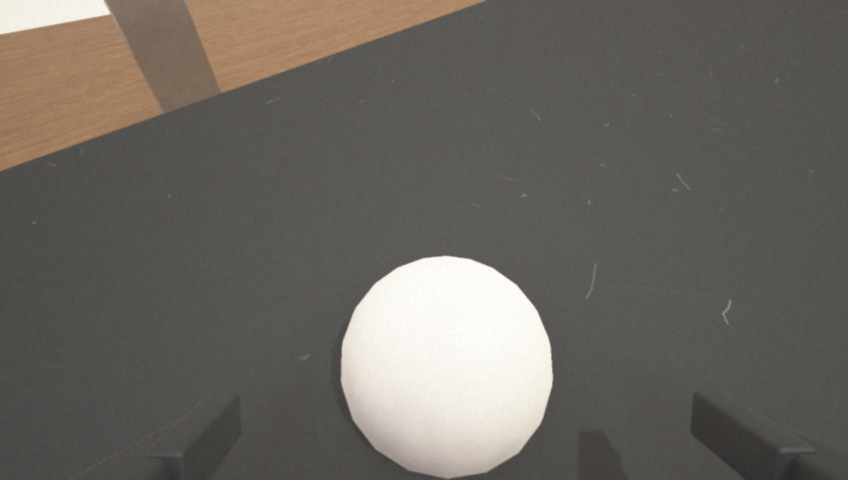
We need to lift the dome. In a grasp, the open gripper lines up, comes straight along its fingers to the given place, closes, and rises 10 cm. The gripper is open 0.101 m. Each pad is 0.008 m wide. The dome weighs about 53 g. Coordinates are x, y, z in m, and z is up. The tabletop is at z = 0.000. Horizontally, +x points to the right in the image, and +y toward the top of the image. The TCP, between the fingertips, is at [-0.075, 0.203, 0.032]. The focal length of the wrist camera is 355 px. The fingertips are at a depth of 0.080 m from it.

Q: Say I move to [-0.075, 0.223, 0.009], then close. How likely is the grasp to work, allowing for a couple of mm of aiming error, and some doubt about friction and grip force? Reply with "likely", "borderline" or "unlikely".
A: borderline

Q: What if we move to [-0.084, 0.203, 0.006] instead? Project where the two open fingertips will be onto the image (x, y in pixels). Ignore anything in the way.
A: [243, 446] and [609, 444]

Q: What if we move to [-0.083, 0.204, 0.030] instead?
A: [213, 409] and [651, 407]

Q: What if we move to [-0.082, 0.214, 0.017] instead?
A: [251, 390] and [616, 389]

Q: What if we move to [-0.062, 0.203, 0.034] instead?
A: [297, 411] and [752, 409]
